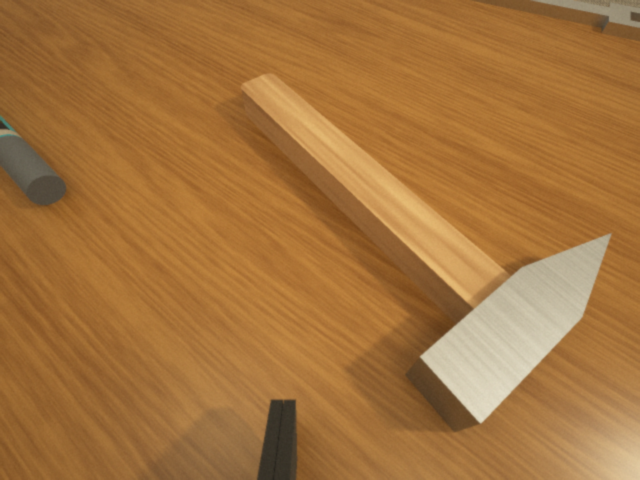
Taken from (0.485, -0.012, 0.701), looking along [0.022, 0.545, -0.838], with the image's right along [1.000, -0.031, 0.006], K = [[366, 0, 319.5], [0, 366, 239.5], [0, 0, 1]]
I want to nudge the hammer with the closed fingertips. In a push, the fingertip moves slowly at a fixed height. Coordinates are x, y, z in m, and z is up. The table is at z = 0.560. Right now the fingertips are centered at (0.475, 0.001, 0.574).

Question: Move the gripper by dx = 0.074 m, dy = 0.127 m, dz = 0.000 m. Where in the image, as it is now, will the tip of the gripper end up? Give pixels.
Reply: (437, 140)

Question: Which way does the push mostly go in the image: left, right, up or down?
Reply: up

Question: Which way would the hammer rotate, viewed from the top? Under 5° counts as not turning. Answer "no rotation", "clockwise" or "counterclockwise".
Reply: clockwise
